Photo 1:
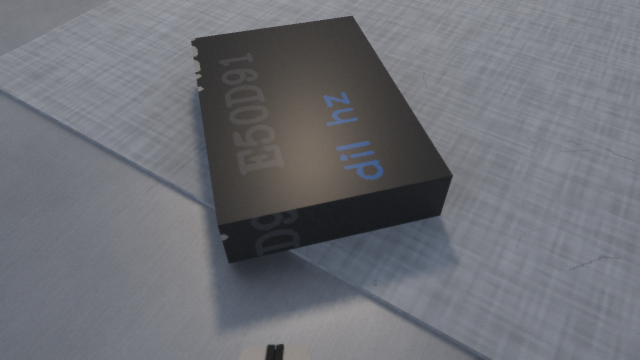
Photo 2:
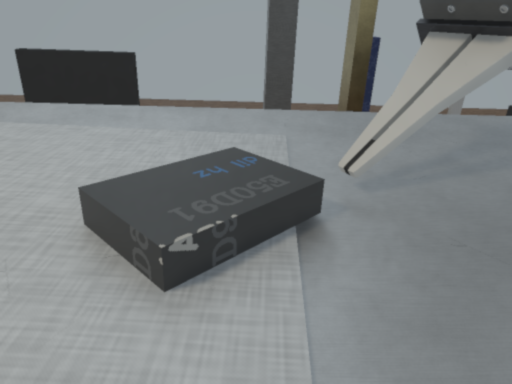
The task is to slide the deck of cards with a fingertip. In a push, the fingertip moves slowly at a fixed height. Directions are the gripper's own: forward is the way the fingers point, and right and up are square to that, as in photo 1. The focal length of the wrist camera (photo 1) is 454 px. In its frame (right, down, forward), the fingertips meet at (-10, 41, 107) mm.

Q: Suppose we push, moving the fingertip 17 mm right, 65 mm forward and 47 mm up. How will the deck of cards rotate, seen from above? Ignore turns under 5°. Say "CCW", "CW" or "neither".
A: CCW

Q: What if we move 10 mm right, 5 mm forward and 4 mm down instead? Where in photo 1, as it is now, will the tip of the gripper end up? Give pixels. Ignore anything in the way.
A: (317, 358)

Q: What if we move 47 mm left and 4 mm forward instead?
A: (84, 349)
